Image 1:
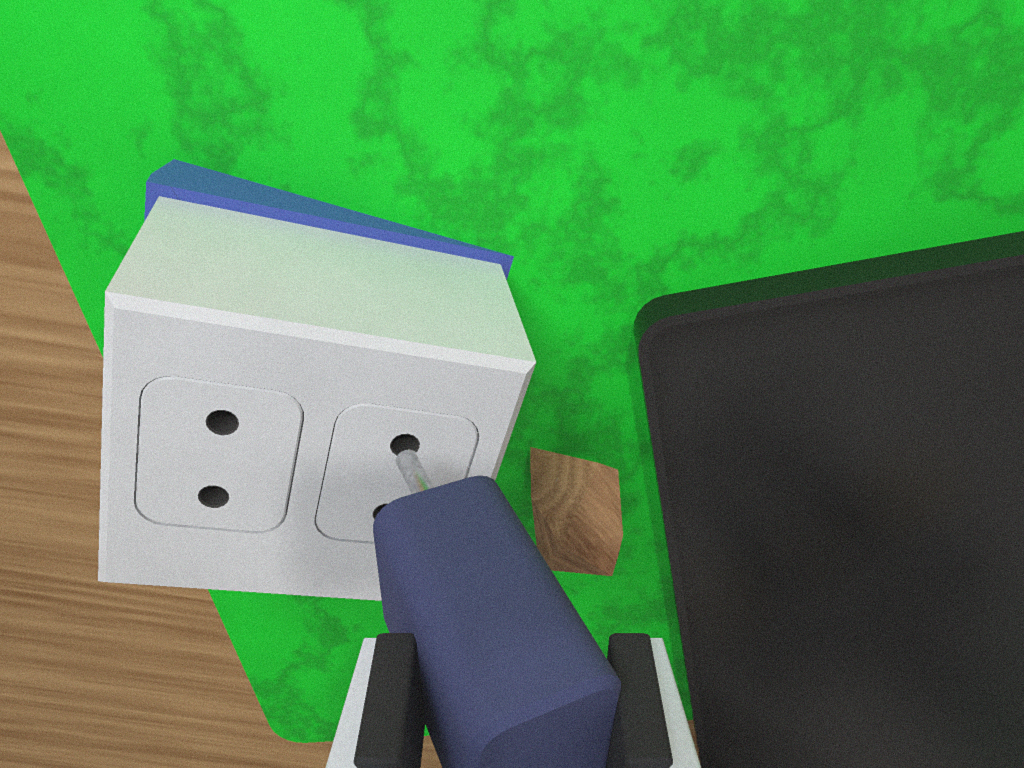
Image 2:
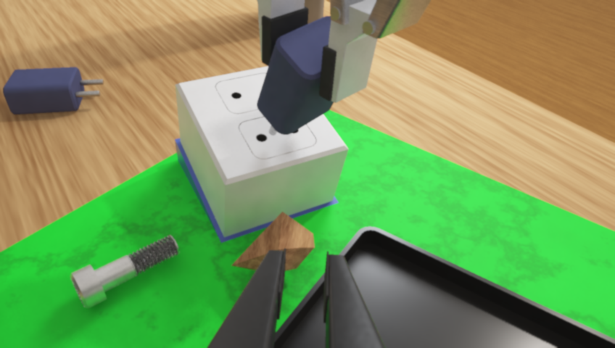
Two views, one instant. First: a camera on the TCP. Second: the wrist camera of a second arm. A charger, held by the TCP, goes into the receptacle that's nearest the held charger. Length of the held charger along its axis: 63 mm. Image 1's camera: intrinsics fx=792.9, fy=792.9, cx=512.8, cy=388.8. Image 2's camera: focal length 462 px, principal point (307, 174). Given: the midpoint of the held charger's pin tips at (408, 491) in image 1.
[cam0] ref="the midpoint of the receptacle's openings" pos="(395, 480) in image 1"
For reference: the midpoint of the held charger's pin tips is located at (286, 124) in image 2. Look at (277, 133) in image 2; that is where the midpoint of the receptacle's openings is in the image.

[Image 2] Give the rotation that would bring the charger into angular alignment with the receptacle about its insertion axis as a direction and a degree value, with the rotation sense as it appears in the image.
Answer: clockwise 16 deg
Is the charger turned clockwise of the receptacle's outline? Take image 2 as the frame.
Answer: No.
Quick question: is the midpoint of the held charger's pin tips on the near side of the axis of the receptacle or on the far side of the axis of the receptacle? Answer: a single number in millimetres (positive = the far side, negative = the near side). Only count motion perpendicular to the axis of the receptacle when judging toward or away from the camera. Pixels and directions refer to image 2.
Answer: 0.5
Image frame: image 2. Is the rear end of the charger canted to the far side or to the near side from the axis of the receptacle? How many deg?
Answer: near side, 13°
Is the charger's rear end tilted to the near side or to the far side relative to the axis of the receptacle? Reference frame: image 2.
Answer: near side
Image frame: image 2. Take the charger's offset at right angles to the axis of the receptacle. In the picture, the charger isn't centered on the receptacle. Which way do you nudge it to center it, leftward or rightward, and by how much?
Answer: Leftward, 3.8 mm
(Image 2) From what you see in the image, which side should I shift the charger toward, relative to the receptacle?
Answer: The left
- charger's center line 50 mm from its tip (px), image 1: (509, 696)
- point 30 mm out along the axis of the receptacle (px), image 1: (403, 587)
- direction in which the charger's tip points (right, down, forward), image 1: [-0.42, -0.56, 0.72]
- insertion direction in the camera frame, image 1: [-0.17, -0.55, 0.82]
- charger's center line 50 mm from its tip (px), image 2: (312, 64)
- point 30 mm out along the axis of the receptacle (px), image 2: (283, 90)
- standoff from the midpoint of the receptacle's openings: 7.3 mm
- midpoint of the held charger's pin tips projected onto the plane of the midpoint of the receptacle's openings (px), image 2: (284, 134)
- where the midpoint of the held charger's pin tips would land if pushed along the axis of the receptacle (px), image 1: (406, 468)
